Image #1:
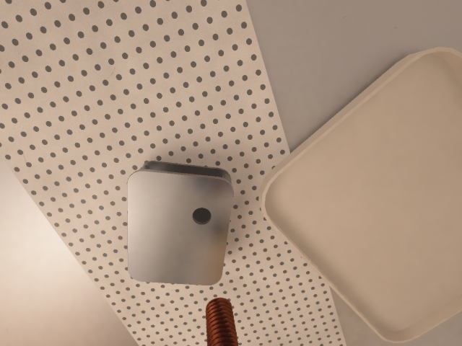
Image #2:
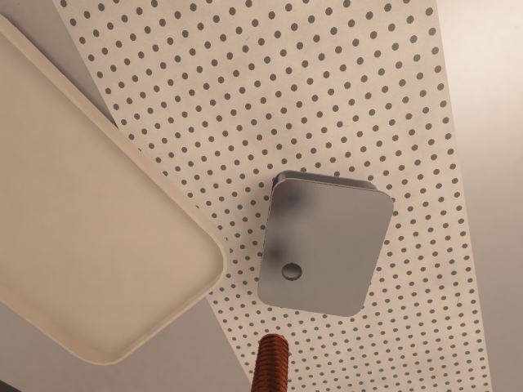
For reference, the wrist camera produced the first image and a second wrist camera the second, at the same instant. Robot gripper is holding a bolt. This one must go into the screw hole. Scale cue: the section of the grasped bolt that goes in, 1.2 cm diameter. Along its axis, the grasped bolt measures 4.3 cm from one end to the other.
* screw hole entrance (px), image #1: [201, 216]
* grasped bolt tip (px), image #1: [218, 307]
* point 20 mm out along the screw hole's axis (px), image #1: [200, 230]
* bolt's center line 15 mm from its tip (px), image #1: [222, 339]
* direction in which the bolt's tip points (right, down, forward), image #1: [-0.14, -0.31, 0.94]
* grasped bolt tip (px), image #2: [274, 344]
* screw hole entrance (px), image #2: [291, 272]
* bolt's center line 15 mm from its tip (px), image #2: [270, 380]
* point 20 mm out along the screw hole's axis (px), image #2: [293, 291]
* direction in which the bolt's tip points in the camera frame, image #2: [0.14, -0.33, 0.94]
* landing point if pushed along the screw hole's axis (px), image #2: [275, 256]
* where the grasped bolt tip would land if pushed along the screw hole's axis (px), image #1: [217, 229]

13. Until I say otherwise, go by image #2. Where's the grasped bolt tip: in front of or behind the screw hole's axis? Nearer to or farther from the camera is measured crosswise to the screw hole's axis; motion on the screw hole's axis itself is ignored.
in front

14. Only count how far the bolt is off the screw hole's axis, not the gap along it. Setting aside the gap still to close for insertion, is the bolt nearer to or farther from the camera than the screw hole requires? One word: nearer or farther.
nearer

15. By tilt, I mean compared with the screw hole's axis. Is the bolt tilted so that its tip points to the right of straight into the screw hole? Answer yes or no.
yes
